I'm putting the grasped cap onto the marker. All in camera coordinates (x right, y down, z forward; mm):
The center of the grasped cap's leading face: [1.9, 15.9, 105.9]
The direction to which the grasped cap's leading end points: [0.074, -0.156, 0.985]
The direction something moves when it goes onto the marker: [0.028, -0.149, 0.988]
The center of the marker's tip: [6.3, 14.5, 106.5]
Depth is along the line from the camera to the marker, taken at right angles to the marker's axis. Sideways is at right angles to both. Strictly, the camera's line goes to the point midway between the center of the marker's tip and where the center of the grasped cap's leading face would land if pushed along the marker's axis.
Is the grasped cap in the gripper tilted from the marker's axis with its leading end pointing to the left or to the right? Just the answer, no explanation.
right

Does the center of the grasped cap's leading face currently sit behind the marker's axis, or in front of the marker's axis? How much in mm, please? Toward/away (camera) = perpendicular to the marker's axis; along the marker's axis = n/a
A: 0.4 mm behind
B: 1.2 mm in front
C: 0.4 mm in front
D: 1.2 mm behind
D

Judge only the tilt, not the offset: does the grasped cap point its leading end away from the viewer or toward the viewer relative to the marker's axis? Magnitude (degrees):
0 deg

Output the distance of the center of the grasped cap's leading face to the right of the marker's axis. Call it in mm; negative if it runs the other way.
-4.4
